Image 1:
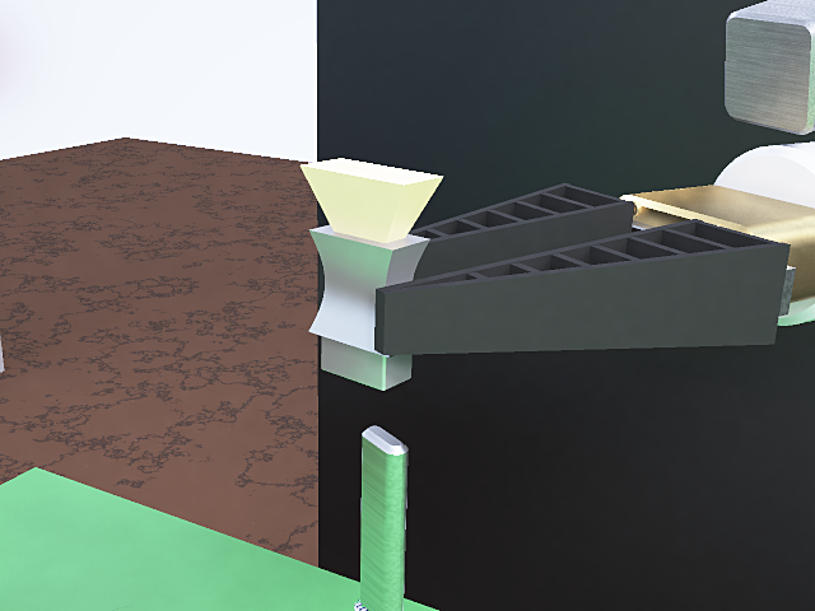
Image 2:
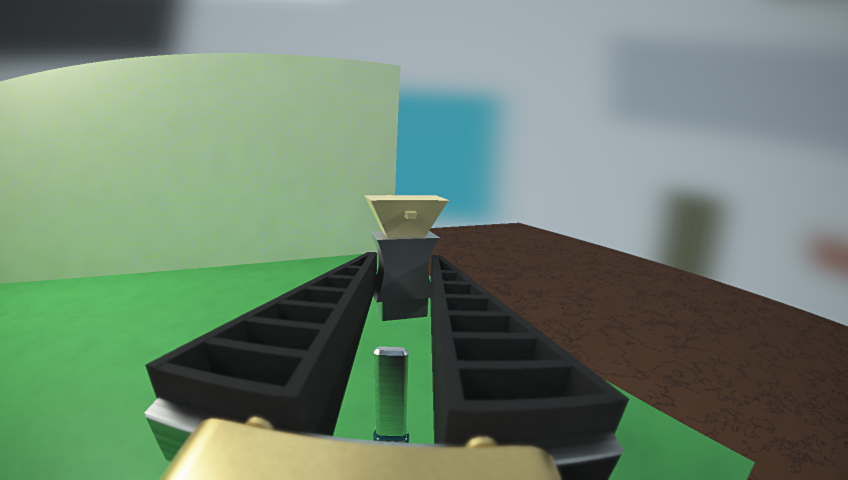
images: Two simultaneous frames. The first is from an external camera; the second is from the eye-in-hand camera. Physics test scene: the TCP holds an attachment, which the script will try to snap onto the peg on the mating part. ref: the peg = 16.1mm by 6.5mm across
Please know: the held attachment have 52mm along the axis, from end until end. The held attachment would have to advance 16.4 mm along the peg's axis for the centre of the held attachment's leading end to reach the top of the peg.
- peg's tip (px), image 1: (385, 435)
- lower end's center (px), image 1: (365, 373)
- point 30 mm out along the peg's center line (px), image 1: (387, 326)
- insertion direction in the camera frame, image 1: [-0.03, 0.94, 0.33]
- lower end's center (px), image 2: (401, 313)
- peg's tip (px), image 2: (391, 348)
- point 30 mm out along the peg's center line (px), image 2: (391, 287)
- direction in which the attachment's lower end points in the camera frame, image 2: [-0.05, 0.97, 0.24]
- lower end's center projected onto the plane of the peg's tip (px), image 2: (400, 345)
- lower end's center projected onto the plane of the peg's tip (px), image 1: (365, 432)

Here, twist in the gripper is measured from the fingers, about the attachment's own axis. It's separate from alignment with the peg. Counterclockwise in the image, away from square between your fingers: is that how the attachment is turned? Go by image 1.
Yes

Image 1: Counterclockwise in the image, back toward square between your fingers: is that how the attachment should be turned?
No

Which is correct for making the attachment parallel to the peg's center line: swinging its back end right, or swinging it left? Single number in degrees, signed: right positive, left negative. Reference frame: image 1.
-1

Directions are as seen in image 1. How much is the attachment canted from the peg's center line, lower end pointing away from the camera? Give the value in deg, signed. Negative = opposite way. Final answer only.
-1

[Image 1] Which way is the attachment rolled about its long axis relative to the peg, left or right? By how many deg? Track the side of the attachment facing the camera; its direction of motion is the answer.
17° right

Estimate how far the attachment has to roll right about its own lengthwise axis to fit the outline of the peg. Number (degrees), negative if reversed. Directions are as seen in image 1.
-17

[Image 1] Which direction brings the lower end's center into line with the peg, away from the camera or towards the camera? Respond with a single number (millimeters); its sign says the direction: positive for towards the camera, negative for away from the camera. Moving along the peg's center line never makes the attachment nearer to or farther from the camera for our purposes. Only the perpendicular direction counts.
1.8

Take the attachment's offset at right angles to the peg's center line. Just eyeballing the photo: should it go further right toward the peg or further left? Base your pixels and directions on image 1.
It should go further right.

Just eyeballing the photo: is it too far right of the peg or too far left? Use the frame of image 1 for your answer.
It's too far left.

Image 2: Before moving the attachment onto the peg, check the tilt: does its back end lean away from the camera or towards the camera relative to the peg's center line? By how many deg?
1° towards

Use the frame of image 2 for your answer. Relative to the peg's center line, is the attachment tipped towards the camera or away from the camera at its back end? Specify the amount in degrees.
1° towards
